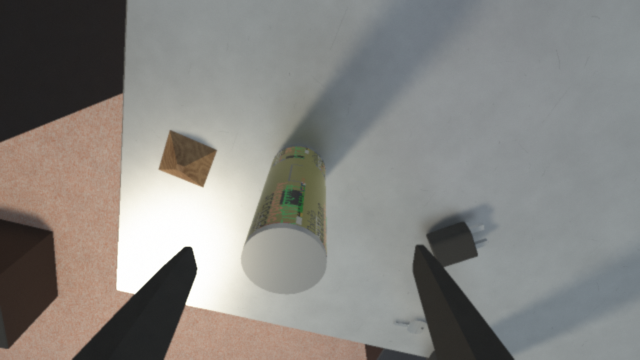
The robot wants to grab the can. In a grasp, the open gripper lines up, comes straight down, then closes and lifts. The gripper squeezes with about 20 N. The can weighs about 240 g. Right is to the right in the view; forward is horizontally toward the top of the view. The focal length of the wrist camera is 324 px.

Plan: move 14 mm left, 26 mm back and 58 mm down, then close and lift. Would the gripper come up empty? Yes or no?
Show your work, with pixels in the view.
Open fingertips: (212, 229) and (365, 228)
Their height above the table: 112 mm
Way in: clear.
The fingers overlap it by 22 mm from their tips.
Width at the pads: 52 mm
Once gripped, the pads press on it head-on.
Weight: about 240 g
Center of mass: (292, 205), 10 mm horizontally from the middle of where it's gripped
The pads can hold that.
Answer: No

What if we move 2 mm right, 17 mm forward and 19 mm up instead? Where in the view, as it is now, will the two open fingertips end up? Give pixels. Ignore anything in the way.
(175, 258) and (436, 256)

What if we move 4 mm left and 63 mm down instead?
(223, 191) and (382, 189)

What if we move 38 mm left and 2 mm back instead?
(115, 261) and (331, 259)

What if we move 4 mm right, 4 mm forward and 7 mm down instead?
(206, 241) and (419, 240)

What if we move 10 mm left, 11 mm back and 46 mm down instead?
(209, 220) and (376, 218)

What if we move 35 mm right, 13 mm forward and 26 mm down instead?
(275, 204) and (471, 203)

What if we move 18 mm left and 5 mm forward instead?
(154, 249) and (375, 248)

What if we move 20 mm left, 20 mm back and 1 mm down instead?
(164, 288) and (368, 287)
